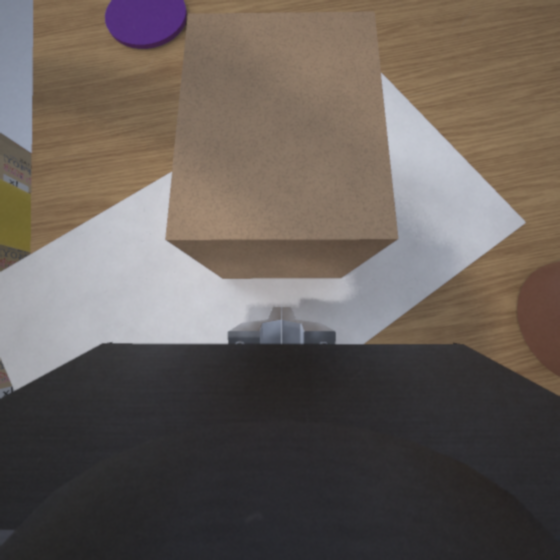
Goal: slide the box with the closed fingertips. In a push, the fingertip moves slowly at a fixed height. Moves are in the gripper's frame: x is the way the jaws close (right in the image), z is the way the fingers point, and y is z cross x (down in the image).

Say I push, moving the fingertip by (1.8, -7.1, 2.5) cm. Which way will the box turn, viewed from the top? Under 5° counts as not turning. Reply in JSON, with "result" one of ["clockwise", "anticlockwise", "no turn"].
{"result": "anticlockwise"}

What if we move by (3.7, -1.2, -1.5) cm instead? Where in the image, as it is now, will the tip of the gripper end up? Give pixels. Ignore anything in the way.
(347, 314)

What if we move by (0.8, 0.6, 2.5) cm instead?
(292, 320)
